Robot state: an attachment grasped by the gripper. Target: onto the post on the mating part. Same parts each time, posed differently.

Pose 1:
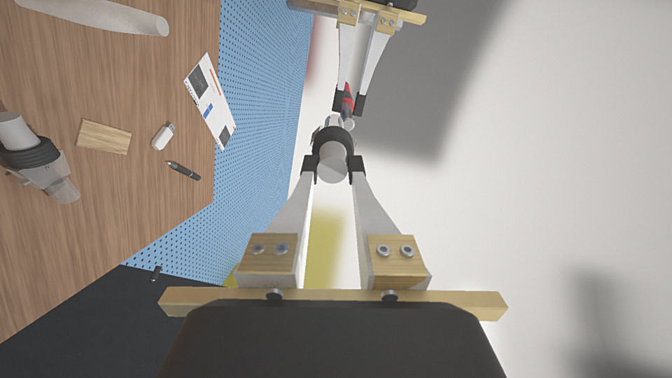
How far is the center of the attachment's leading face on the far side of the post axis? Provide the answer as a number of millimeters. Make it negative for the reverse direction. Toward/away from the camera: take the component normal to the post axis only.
-3.4
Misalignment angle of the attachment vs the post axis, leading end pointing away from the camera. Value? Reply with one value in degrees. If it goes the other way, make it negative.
1

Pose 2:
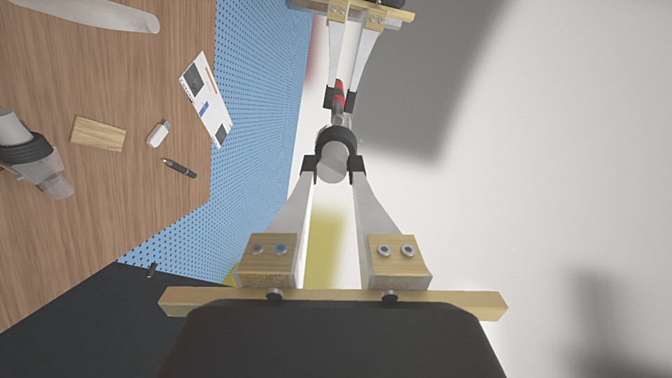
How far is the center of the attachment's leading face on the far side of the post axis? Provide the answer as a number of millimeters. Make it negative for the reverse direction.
-0.8
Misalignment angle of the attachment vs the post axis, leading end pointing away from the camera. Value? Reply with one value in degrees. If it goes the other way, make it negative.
1

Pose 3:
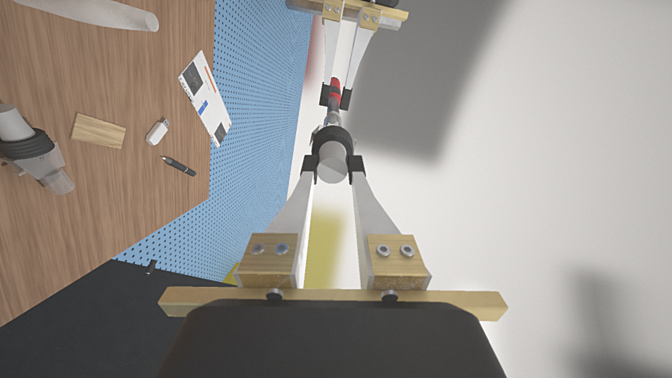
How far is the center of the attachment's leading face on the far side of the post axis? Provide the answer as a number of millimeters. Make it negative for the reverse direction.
0.0
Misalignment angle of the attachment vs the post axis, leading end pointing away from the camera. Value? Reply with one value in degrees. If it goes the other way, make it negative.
0

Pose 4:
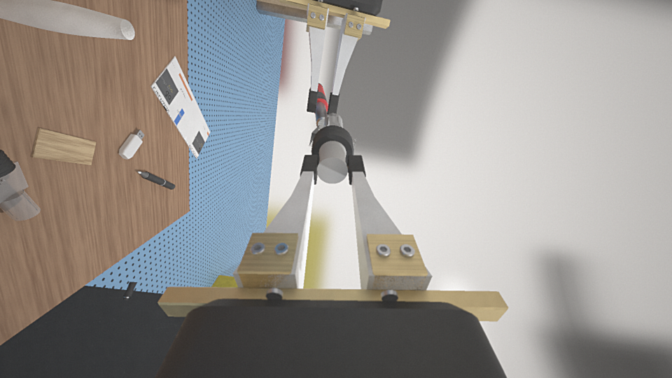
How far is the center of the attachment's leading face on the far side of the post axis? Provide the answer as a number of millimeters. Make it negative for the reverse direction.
-3.0
